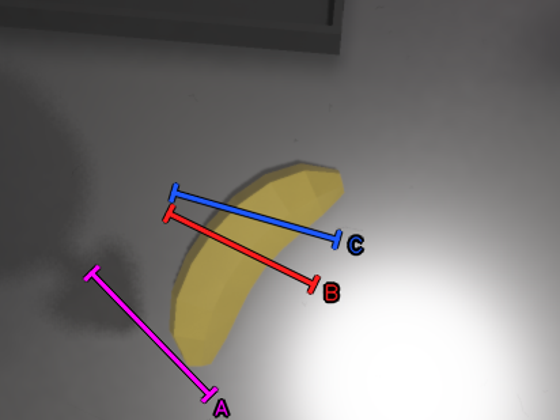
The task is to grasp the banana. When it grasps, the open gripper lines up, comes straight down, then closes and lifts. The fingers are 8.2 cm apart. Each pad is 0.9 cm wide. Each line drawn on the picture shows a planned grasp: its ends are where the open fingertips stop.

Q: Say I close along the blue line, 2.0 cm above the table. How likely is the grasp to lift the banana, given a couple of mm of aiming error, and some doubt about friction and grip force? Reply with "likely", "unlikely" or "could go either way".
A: unlikely
